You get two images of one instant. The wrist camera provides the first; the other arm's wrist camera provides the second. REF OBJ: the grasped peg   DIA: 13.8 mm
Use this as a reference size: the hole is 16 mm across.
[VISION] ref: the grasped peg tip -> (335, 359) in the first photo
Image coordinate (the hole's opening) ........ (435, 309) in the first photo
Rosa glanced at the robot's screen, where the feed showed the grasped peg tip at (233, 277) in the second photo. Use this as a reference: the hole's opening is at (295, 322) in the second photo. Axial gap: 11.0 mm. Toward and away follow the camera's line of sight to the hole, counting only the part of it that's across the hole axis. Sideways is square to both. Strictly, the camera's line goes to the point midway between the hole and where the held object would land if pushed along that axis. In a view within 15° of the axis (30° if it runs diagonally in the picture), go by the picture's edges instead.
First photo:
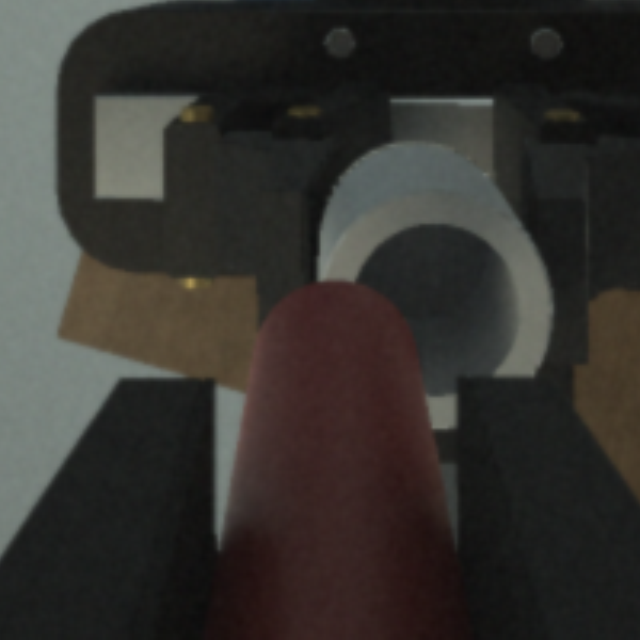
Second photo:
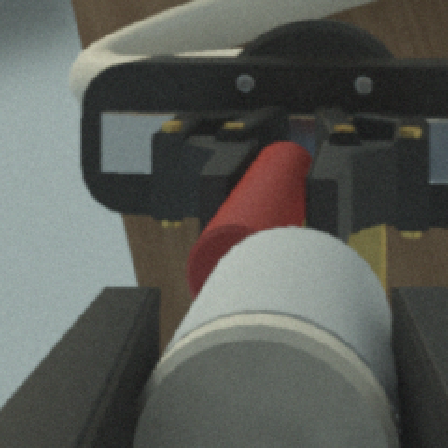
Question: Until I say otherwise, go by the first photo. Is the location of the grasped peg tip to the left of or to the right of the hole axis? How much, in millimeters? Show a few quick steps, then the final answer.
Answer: Tip at (335, 359), hole at (435, 309)
Gap along the axis ≈ 11.0 mm
Pushed straight in, it lands at (334, 315)
Its miss has a component of 100.4 px to the left
Scale that way ≈ 10.64 px/mm
Offset = 100.4 / 10.64 = 9.4 mm
So: left, 9.4 mm

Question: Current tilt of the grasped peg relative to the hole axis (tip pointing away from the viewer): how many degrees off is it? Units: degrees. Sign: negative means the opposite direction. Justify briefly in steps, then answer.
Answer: Tip at (335, 359)
30 mm back along its center line: (337, 565)
If it were straight, that would be at (336, 557)
The difference has a component of 7.8 px away from the viewer
At about 17.88 px/mm, that's 7.8 / 17.88 = 0.4 mm
Its tail end leans asin(0.4 / 30) = 1° that way, so its tip points toward the viewer
So: -1
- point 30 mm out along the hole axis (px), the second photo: (314, 237)
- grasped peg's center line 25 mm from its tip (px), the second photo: (262, 218)
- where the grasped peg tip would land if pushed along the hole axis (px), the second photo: (215, 313)
